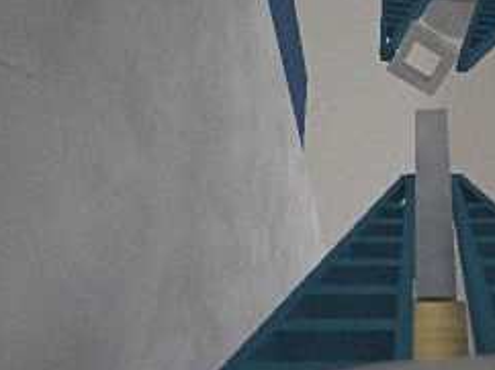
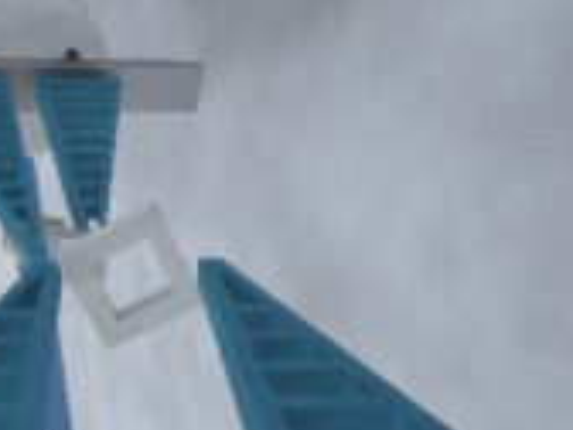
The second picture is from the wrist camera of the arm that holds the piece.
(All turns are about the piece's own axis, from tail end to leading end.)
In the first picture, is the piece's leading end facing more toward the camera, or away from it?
toward
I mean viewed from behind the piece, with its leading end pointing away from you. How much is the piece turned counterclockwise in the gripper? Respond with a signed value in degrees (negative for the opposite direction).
26.4
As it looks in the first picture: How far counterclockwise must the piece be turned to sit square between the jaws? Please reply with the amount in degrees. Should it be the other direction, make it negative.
26.4
